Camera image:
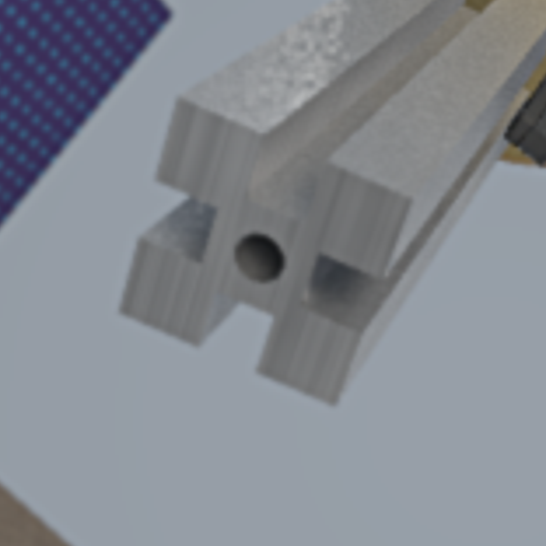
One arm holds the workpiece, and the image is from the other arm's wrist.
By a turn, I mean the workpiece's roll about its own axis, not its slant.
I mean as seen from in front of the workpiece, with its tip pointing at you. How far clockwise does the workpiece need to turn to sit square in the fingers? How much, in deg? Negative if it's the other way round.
17
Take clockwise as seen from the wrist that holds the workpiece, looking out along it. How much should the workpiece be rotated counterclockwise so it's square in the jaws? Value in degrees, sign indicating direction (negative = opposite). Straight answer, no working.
17
